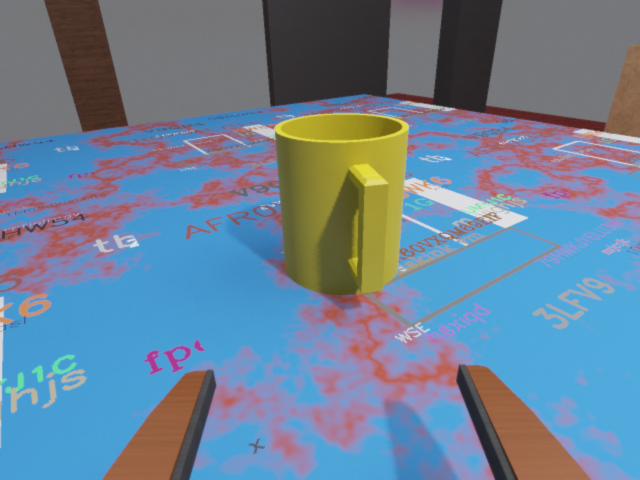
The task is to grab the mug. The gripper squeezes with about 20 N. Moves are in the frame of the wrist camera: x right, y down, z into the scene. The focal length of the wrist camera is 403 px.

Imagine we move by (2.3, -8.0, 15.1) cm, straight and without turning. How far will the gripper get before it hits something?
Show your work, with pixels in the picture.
Path of the gripper's tip: (335, 374) to (358, 194)
Height above the table: 4.1 cm to 4.1 cm
After 12.6 cm, a finger hits the mug at (288, 228).
Answer: About 12.6 cm

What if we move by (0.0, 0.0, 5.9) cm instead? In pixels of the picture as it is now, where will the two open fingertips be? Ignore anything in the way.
(246, 336) and (416, 332)
